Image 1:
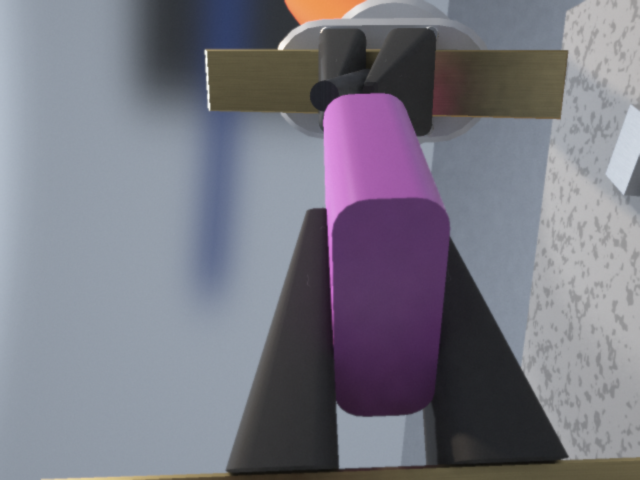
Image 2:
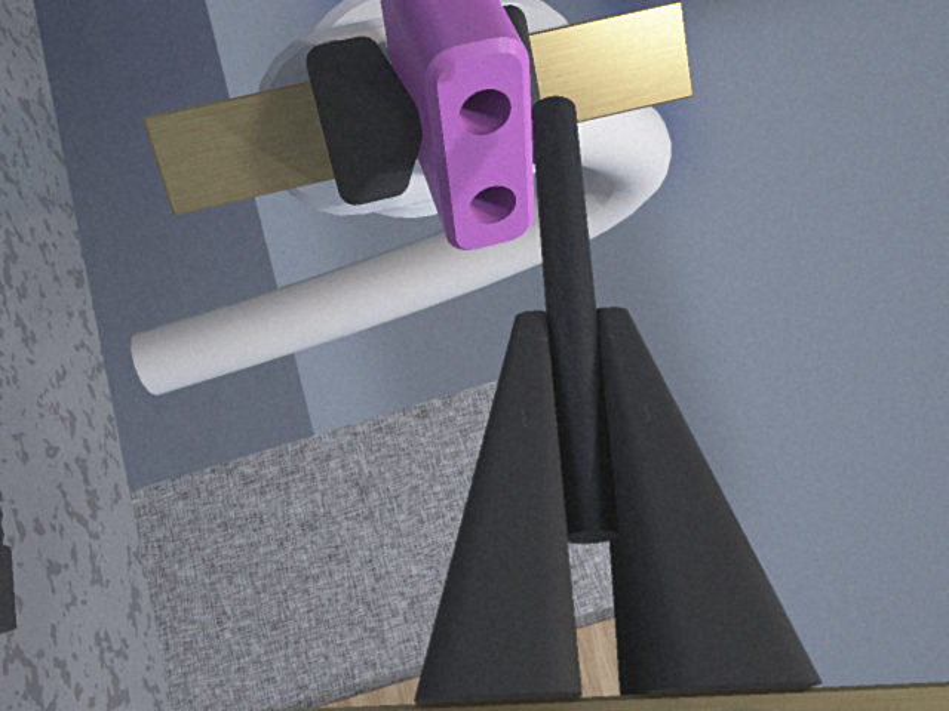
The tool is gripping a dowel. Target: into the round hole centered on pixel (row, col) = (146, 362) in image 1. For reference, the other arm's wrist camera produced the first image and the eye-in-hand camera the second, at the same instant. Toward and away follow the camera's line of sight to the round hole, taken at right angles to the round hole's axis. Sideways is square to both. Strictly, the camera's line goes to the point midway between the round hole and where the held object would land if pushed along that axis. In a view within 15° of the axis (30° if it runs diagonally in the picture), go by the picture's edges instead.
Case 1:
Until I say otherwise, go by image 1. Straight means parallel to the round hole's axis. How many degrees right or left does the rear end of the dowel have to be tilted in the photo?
11.6° left.

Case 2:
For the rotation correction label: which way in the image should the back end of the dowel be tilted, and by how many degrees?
Left, 11.6°

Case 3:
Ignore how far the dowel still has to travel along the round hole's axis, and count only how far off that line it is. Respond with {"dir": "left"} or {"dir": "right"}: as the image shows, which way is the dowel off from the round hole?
{"dir": "left"}

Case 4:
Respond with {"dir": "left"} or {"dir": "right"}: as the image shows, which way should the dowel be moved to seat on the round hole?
{"dir": "right"}

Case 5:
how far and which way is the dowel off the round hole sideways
6.2 mm left

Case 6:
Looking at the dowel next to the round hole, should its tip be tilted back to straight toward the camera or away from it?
Its tip should be tilted back away from the camera.

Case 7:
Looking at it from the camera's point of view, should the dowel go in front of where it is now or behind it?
behind

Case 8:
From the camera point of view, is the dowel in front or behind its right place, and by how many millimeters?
In front, 7.4 mm
